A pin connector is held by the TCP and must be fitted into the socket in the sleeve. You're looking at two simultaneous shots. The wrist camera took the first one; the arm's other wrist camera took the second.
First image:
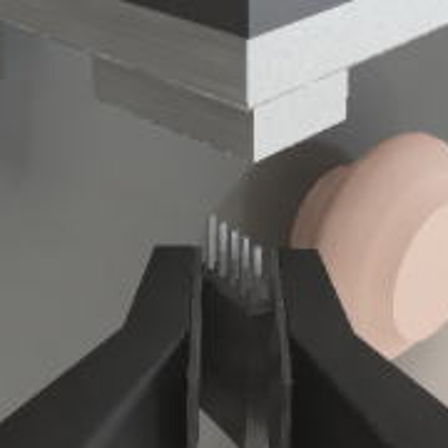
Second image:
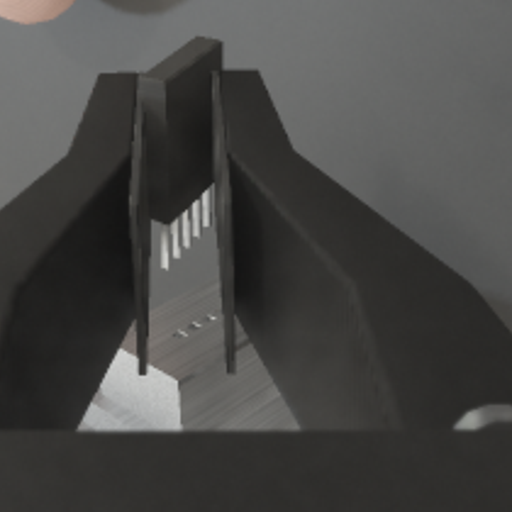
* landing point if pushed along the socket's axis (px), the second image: (194, 340)
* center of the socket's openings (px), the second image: (208, 318)
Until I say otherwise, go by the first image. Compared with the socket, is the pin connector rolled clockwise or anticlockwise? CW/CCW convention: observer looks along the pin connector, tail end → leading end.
anticlockwise
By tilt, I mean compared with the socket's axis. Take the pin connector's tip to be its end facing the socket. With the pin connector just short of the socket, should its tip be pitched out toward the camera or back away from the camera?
Out toward the camera
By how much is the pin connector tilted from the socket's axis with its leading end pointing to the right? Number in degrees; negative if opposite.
2
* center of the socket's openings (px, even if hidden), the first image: (216, 110)
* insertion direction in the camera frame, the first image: [-0.04, -0.92, -0.39]
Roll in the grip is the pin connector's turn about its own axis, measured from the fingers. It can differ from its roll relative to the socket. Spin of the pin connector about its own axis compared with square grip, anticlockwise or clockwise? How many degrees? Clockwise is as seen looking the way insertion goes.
30° clockwise
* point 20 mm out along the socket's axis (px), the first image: (218, 264)
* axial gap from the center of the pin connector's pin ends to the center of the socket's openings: 12 mm
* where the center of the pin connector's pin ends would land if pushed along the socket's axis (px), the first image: (232, 128)
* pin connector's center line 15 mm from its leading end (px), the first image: (230, 349)
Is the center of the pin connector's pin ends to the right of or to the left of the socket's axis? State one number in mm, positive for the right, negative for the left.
2
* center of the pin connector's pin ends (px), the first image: (233, 229)
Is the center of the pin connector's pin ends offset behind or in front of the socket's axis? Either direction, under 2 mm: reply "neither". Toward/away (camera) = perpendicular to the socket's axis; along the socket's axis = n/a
in front
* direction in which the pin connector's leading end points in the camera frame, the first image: [0.00, -0.96, -0.28]
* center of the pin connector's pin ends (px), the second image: (188, 245)
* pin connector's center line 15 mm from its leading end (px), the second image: (184, 133)
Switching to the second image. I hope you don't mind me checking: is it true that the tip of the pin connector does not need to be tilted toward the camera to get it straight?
No
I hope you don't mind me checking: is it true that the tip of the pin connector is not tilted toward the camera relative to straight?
Yes
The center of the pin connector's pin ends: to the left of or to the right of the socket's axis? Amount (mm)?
2 mm left
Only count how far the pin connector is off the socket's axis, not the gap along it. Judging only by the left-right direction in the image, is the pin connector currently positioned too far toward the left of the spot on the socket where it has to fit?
Yes
